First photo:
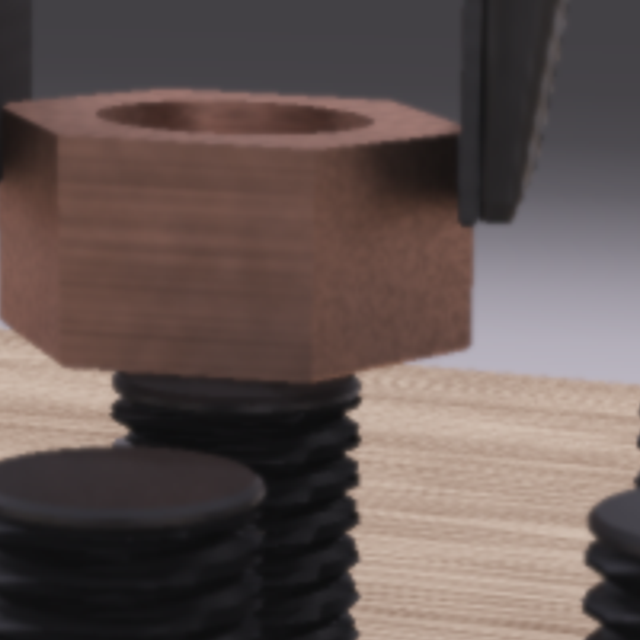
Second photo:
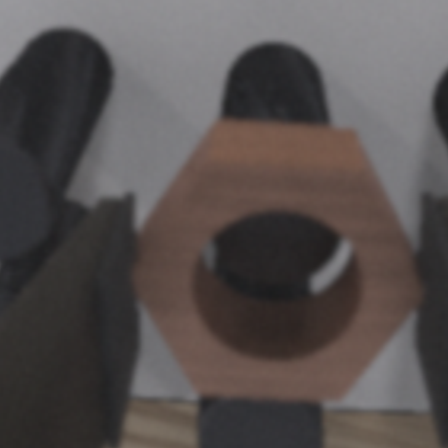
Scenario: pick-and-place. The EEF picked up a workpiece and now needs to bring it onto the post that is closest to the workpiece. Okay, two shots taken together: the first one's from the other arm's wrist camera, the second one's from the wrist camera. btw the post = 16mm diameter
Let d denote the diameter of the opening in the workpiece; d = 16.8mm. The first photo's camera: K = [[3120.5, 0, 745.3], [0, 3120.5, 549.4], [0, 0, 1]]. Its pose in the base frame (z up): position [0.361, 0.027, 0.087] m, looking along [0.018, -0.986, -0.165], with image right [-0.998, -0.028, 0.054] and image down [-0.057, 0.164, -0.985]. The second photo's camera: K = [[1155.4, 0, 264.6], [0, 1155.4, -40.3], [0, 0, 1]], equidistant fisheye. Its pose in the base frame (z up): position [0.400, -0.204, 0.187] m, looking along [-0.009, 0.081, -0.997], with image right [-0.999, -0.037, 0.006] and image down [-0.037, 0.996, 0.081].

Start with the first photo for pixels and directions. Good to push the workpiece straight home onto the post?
Yes. It's lined up and straight, so push it straight on.
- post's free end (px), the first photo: [236, 373]
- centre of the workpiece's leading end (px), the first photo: [234, 336]
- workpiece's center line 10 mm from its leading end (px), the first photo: [235, 176]
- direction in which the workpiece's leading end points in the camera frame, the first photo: [-0.05, 0.97, 0.25]
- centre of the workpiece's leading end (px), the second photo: [276, 234]
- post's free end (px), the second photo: [277, 225]
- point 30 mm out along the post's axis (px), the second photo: [281, 356]
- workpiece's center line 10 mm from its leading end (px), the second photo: [277, 272]
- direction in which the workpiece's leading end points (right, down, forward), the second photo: [0.00, -0.16, 0.99]
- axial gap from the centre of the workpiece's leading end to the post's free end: 2.3 mm
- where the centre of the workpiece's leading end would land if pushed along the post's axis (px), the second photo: [275, 226]
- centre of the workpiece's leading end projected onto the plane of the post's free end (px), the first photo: [233, 373]
